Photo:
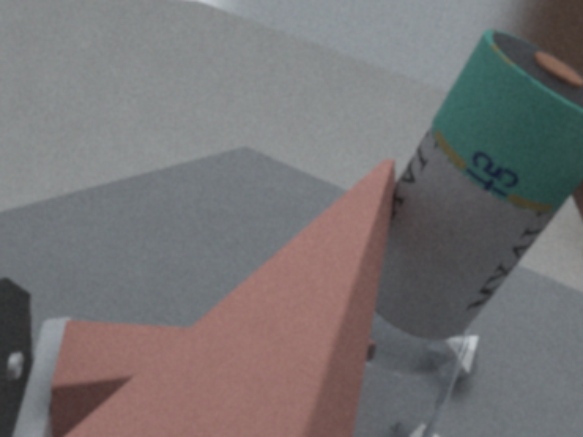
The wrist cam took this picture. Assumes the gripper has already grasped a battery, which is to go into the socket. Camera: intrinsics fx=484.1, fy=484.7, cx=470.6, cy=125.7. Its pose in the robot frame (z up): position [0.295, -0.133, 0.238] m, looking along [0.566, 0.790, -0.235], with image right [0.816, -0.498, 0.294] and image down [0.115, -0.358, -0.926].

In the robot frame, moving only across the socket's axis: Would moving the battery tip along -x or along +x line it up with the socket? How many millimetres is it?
2.2 mm +x
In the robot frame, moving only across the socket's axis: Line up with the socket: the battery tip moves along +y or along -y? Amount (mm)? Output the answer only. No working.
4.0 mm +y
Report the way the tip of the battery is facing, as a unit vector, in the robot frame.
[-0.11, 0.25, -0.96]
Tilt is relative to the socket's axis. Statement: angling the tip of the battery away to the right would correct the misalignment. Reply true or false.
true
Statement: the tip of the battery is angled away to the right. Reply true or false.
false
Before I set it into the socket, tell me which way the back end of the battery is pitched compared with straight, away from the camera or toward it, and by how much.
Toward the camera by 7°
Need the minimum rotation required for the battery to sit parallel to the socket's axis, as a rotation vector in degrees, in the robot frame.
[-13, -6, 0]
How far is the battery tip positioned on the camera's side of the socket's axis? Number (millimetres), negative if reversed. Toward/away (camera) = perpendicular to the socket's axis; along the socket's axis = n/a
4.5
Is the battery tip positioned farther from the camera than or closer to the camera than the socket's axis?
closer
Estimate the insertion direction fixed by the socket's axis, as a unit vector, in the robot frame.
[0.00, 0.03, -1.00]
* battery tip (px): (417, 280)
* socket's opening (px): (402, 318)
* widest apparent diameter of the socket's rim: 132 px
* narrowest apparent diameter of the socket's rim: 89 px
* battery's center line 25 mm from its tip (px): (467, 205)
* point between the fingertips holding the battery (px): (481, 170)
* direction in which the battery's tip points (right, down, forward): [-0.49, 0.79, 0.37]
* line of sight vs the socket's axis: 52°
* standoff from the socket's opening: 15.2 mm
